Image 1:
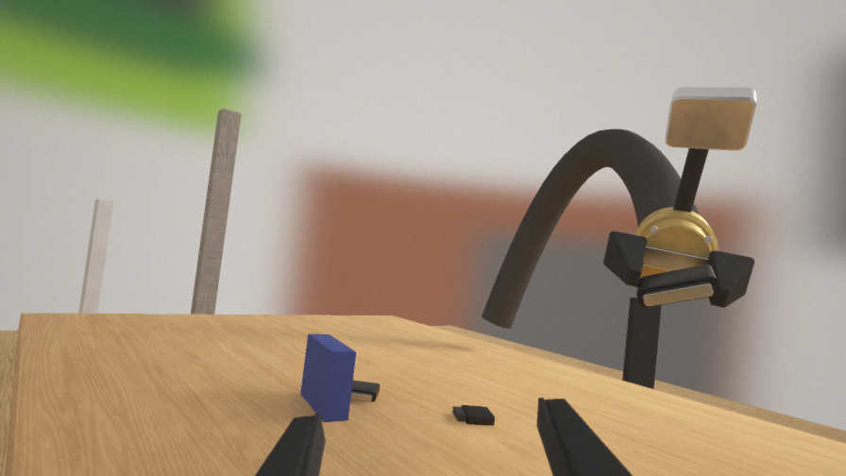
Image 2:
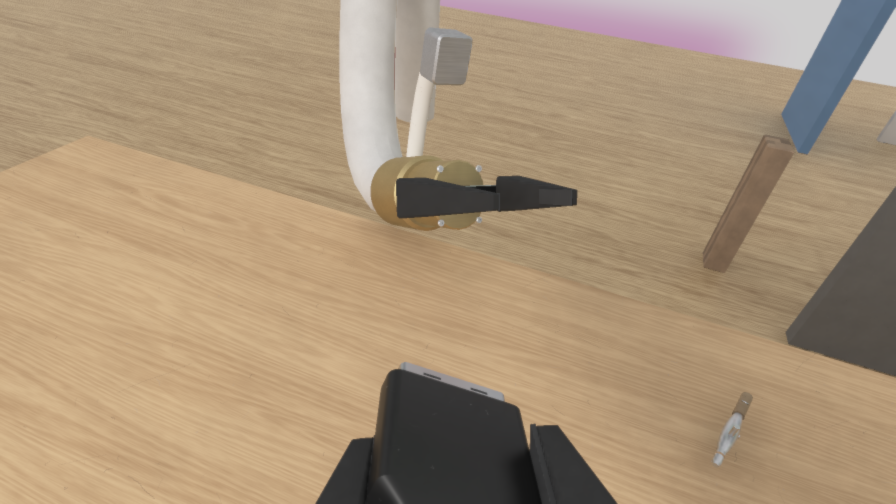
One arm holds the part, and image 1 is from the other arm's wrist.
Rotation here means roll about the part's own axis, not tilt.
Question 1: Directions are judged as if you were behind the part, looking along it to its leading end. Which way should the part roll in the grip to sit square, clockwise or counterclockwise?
Counterclockwise

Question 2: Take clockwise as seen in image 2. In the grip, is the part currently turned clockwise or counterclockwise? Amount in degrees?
Clockwise, 27°
